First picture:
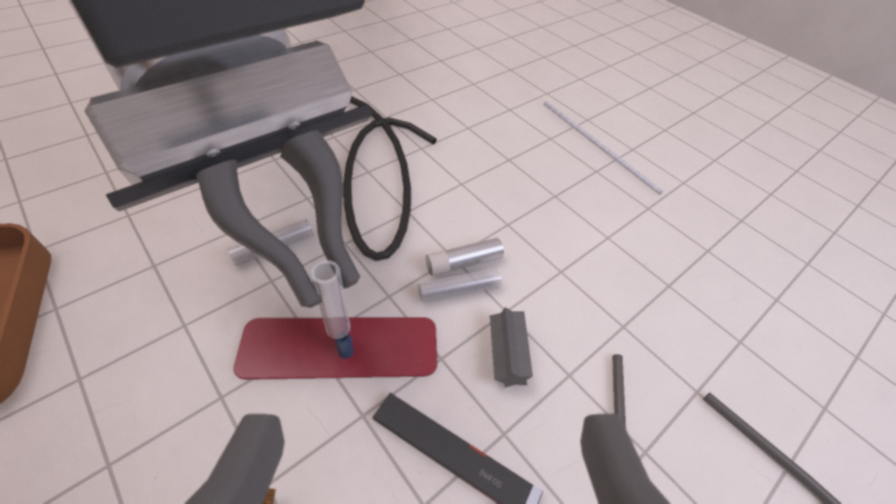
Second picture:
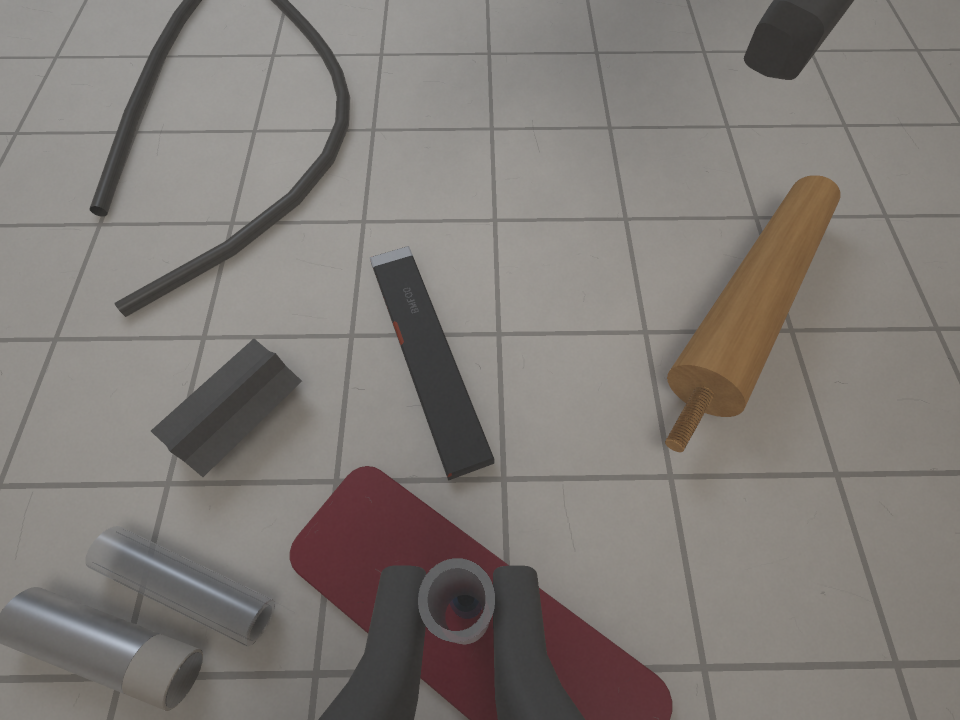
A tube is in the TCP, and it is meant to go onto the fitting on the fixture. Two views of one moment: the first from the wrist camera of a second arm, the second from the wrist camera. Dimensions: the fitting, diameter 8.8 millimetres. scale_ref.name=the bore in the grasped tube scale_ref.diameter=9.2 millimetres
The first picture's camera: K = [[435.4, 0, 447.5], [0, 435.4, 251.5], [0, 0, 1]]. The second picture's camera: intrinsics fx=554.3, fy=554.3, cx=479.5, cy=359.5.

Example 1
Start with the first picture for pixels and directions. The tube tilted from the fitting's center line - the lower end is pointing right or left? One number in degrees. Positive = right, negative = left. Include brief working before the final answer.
Lower end at (338, 328)
50 mm back along its center line: (325, 273)
If it were straight, that would be at (325, 272)
The difference has a component of 0.2 px right
At about 2.39 px/mm, that's 0.2 / 2.39 = 0.1 mm
Its rear end leans asin(0.1 / 50) = 0° that way
Final answer: 0
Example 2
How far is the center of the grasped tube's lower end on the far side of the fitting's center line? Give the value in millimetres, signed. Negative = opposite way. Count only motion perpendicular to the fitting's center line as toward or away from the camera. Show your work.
Lower end at (338, 328), fitting at (342, 336)
Gap along the axis ≈ 2.3 mm
Pushed straight on, it lands at (338, 330)
Its miss has a component of 7.1 px farther from the camera
Scale that way ≈ 1.68 px/mm
Offset = 7.1 / 1.68 = 4.2 mm
Final answer: 4.2
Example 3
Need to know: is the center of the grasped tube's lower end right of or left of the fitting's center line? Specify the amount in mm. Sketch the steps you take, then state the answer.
Lower end at (338, 328), fitting at (342, 336)
Gap along the axis ≈ 2.3 mm
Pushed straight on, it lands at (338, 330)
Its miss has a component of 2.3 px left
Scale that way ≈ 1.98 px/mm
Offset = 2.3 / 1.98 = 1.2 mm
Final answer: Left, 1.2 mm
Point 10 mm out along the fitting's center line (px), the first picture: (340, 327)
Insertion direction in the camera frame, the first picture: [-0.08, 0.62, 0.78]
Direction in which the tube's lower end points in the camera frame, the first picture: [-0.09, 0.62, 0.78]
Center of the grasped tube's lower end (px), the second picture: (464, 615)
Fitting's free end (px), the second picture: (465, 596)
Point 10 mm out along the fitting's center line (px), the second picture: (465, 593)
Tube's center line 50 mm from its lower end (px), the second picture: (456, 599)
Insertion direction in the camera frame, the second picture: [0.00, 0.46, 0.89]
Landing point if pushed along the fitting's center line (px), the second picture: (464, 616)
